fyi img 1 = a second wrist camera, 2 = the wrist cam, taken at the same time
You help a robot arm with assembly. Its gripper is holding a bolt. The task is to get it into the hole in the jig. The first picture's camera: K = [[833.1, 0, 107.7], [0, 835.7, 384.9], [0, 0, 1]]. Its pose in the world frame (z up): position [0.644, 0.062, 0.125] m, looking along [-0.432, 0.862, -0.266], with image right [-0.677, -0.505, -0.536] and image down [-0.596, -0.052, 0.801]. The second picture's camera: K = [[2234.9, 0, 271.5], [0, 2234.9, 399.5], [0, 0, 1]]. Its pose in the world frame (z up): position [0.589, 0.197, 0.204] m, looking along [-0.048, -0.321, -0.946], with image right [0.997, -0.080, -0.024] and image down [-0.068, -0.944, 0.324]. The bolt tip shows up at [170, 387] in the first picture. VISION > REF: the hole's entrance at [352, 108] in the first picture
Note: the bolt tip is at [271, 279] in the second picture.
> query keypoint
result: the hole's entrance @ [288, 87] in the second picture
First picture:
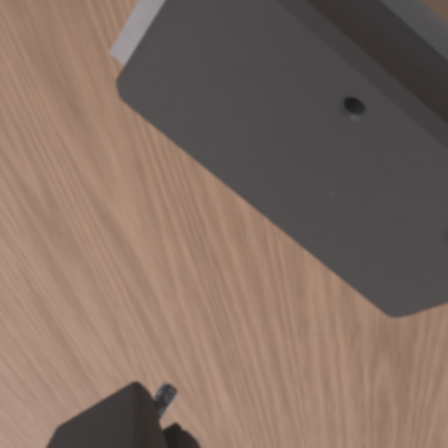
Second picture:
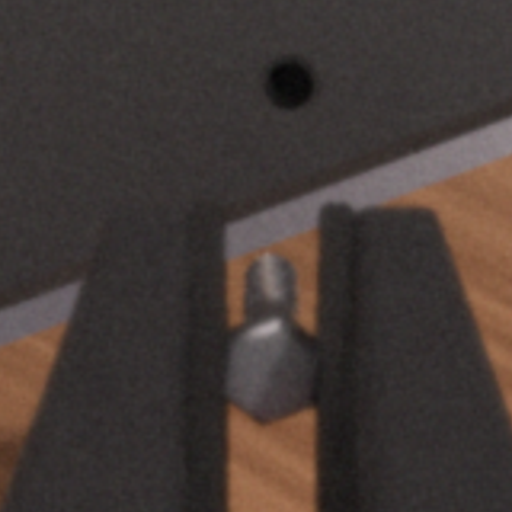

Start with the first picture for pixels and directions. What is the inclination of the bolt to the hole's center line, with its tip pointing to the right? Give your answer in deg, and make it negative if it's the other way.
1
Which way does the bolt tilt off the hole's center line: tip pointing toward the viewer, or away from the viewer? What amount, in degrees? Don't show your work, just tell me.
1° away
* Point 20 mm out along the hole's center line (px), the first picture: [295, 197]
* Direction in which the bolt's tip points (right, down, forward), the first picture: [0.55, -0.79, 0.28]
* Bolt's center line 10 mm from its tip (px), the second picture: [271, 333]
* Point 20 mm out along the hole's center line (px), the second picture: [283, 142]
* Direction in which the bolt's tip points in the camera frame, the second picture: [0.00, -0.32, 0.95]
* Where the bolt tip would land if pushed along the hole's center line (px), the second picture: [288, 78]
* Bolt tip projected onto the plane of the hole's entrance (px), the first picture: [349, 109]
